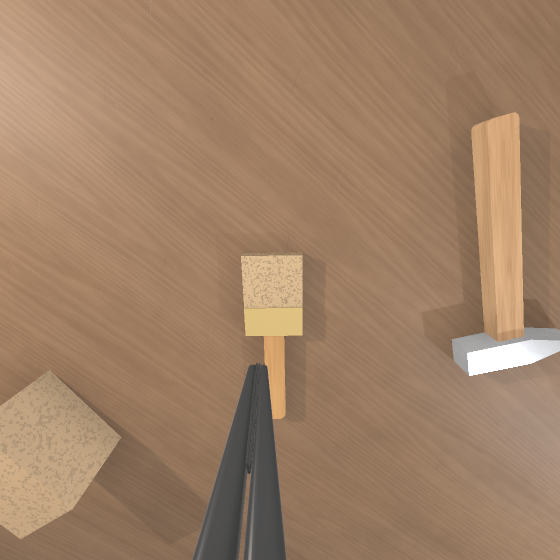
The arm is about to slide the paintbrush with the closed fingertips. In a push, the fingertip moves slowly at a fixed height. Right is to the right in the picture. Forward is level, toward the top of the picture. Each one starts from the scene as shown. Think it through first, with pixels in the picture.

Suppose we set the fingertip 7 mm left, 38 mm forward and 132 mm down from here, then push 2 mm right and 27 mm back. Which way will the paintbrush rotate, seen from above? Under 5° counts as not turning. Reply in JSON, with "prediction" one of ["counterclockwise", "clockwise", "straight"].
Center of mass: (274, 325)
Path: (264, 231) to (268, 263)
The line of the push goes through the center of mass.
That leaves almost no lever to turn it.
Answer: {"prediction": "straight"}

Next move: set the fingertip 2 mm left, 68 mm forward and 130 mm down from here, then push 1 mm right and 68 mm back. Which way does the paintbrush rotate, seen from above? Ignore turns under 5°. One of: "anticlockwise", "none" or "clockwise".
Center of mass: (274, 325)
Path: (270, 193) to (272, 278)
The line of the push goes through the center of mass.
That leaves almost no lever to turn it.
Answer: none

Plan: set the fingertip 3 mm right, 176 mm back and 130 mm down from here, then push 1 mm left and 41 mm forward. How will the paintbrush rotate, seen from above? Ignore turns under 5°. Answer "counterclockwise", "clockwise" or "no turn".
Center of mass: (274, 325)
Path: (277, 442) to (277, 409)
Looking along the push, its line passes 1 mm right of the center of mass.
That leaves almost no lever to turn it.
Answer: no turn

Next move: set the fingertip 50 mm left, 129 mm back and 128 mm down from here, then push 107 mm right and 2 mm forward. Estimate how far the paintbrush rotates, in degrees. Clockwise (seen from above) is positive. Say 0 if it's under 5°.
Center of mass: (274, 325)
Path: (223, 405) to (334, 405)
Looking along the push, its line passes 84 mm right of the center of mass.
Pushing on the right turns it counterclockwise.
Answer: -33

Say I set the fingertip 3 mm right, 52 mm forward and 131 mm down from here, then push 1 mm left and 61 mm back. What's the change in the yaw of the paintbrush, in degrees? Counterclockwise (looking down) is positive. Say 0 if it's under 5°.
Center of mass: (274, 325)
Path: (277, 214) to (275, 286)
Looking along the push, its line passes 1 mm left of the center of mass.
That leaves almost no lever to turn it.
Answer: 0

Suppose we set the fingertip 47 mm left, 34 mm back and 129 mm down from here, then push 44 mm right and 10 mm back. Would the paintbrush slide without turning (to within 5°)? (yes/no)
Center of mass: (274, 325)
Path: (220, 315) to (270, 325)
The line of the push goes through the center of mass.
That leaves almost no lever to turn it.
Answer: yes
